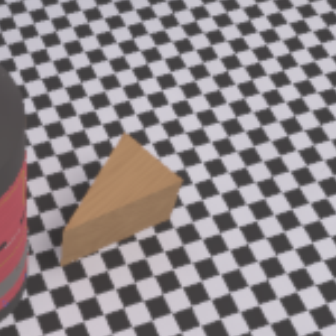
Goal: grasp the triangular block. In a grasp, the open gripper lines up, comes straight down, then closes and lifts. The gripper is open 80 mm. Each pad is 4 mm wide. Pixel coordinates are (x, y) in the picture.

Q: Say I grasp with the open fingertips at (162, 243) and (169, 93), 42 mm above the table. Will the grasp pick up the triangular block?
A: No.
